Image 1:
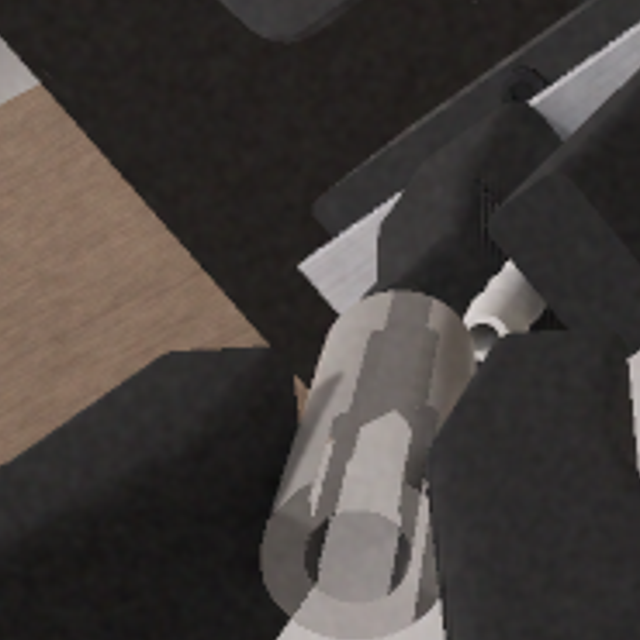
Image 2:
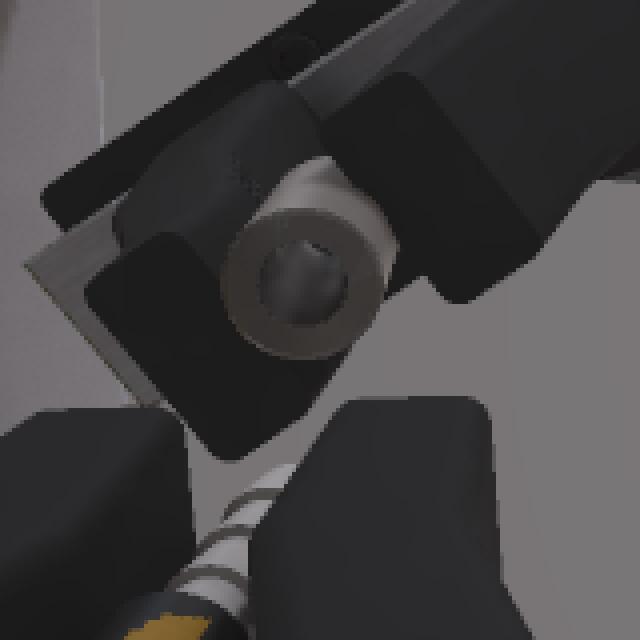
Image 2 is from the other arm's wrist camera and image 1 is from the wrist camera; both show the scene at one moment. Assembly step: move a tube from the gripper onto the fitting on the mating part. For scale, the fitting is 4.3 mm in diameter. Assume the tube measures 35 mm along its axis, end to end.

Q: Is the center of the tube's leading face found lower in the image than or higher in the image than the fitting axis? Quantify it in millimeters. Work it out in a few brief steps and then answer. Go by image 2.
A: Leading end at (302, 284), fitting at (293, 497)
Gap along the axis ≈ 26.4 mm
Pushed straight on, it lands at (184, 415)
Its miss has a component of 86.7 px up in the image
Scale that way ≈ 20.21 px/mm
Offset = 86.7 / 20.21 = 4.3 mm
Answer: Higher, 4.3 mm

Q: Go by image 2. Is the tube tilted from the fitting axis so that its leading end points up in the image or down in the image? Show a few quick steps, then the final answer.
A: Leading end at (302, 284)
30 mm back along its center line: (332, 227)
If it were straight, that would be at (399, 176)
The difference has a component of 48.0 px down in the image
At about 15.12 px/mm, that's 48.0 / 15.12 = 3.2 mm
Its back end leans asin(3.2 / 30) = 6° that way, so its leading end points up in the image
Answer: Up

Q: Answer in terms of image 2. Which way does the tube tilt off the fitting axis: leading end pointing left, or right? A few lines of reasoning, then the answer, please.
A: Leading end at (302, 284)
30 mm back along its center line: (332, 227)
If it were straight, that would be at (399, 176)
The difference has a component of 70.3 px left
At about 15.99 px/mm, that's 70.3 / 15.99 = 4.4 mm
Its back end leans asin(4.4 / 30) = 8° that way, so its leading end points right
Answer: Right

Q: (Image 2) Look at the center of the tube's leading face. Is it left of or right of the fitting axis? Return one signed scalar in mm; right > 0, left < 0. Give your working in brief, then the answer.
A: Leading end at (302, 284), fitting at (293, 497)
Gap along the axis ≈ 26.4 mm
Pushed straight on, it lands at (184, 415)
Its miss has a component of 100.5 px left
Scale that way ≈ 21.91 px/mm
Offset = 100.5 / 21.91 = 4.6 mm
Answer: -4.6

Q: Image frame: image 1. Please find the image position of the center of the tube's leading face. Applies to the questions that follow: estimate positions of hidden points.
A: (400, 358)

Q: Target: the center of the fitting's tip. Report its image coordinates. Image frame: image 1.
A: (483, 337)

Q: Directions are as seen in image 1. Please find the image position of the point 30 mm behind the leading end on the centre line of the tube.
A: (364, 524)

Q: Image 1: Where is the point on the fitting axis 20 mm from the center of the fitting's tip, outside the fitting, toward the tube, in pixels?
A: (412, 424)

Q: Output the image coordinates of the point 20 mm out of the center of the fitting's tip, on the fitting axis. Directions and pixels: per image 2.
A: (372, 386)

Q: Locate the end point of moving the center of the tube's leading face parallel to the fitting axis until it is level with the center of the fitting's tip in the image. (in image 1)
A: (496, 252)
